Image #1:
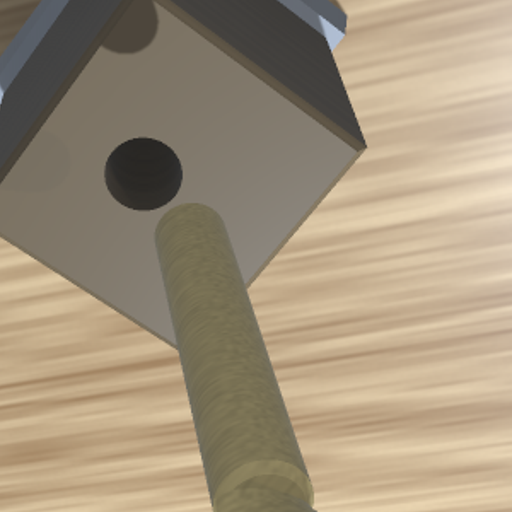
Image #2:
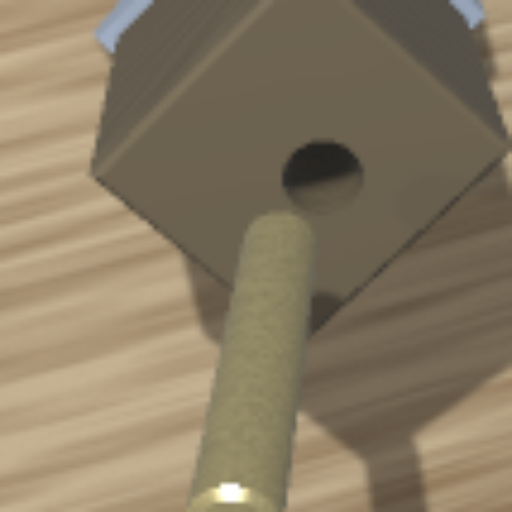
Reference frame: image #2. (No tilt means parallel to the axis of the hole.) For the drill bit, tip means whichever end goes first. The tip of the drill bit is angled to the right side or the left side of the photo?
It is angled to the right side.
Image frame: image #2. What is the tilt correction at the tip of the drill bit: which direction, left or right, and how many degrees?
Left, 5°
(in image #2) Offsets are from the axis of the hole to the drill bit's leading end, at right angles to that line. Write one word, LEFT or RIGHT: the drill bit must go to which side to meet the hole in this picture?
RIGHT
